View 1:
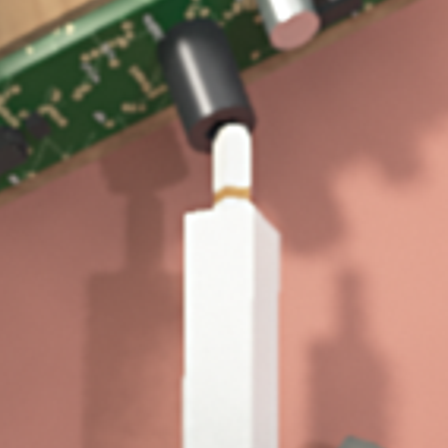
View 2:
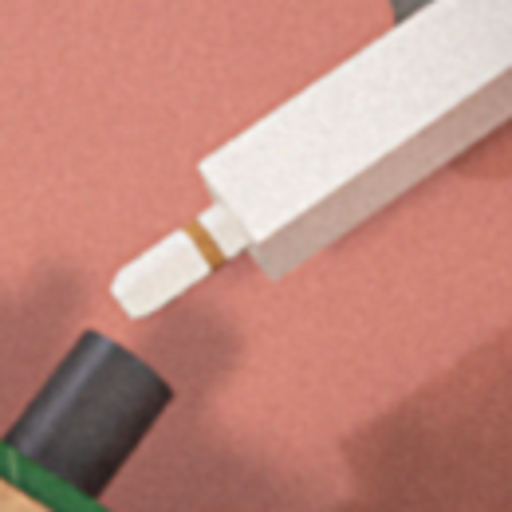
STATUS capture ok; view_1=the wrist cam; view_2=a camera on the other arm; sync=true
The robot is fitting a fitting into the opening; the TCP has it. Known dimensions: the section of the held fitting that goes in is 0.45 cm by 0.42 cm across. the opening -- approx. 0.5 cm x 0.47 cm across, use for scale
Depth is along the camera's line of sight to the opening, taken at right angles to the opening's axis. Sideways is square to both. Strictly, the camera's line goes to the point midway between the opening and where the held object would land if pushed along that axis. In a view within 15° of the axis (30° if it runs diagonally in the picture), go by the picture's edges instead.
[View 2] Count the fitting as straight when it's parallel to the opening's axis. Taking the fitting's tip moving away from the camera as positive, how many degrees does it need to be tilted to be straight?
-10°
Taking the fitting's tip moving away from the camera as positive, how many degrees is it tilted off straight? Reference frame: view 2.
10°
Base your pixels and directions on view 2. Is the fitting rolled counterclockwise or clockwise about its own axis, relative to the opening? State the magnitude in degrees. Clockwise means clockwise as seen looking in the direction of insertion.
Unclear from this view: probably between 19° clockwise and 11° counterclockwise. I'd look again from closer, or from another side.
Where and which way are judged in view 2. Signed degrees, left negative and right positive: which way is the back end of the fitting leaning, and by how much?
+17°
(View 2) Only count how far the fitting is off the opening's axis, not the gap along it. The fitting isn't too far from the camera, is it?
No, it isn't.
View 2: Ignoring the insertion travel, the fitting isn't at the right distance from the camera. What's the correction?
Move it farther from the camera.
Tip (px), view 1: [234, 131]
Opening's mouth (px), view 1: [222, 130]
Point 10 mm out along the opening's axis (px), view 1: [248, 199]
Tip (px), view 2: [122, 305]
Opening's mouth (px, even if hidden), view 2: [129, 363]
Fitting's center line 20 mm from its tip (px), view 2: [315, 171]
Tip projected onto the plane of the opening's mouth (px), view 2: [100, 334]
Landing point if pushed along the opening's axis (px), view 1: [225, 109]
